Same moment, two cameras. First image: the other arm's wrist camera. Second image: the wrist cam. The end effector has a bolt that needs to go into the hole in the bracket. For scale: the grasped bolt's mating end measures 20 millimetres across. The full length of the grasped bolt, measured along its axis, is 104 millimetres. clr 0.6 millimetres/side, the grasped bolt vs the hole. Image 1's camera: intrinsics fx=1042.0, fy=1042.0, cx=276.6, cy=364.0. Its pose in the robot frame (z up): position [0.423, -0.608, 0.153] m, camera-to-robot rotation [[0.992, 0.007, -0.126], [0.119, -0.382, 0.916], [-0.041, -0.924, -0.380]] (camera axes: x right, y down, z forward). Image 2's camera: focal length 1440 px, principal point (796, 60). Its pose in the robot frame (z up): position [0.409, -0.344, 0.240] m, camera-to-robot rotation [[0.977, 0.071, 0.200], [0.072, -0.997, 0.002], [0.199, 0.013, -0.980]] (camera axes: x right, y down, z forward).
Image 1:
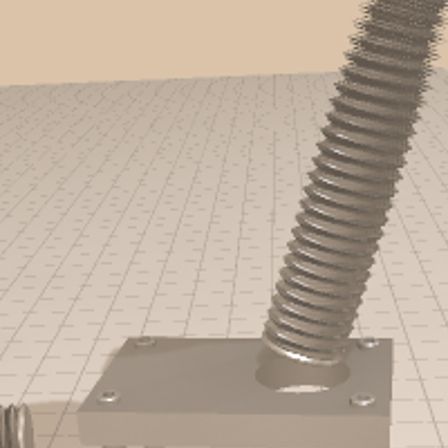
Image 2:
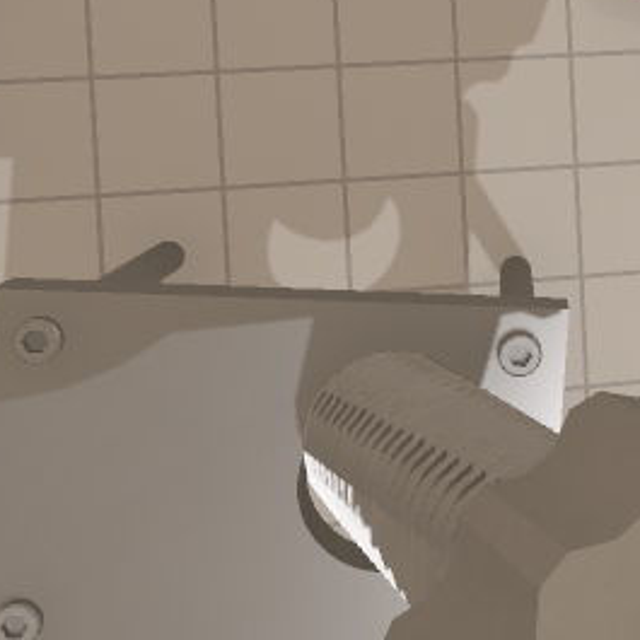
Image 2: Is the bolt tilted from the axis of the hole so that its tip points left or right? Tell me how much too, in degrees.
17° left
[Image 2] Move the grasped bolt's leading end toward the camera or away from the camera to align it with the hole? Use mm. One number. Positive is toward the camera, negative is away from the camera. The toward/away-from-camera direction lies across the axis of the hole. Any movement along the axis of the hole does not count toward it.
-6.5
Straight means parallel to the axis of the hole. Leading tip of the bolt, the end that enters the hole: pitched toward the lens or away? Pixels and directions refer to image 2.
Away
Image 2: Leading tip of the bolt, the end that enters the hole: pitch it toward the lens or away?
Toward the lens
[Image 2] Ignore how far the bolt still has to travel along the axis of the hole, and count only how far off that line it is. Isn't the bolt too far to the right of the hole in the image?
No
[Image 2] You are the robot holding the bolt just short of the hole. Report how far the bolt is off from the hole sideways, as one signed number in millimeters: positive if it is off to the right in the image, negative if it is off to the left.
-2.1 mm
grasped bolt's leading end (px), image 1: (301, 349)
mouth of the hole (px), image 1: (302, 372)
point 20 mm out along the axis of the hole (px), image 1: (299, 286)
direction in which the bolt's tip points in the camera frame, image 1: [-0.27, 0.90, 0.35]
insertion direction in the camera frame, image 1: [0.04, 0.92, 0.38]
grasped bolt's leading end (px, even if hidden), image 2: (386, 432)
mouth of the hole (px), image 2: (390, 483)
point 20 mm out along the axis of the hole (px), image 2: (376, 540)
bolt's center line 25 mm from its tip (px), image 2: (445, 483)
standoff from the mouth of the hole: 2.9 mm
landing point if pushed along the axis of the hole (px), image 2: (388, 425)
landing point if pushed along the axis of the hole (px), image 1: (302, 361)
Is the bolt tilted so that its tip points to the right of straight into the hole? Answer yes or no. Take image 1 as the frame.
no
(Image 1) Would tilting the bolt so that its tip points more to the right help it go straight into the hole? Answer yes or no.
yes
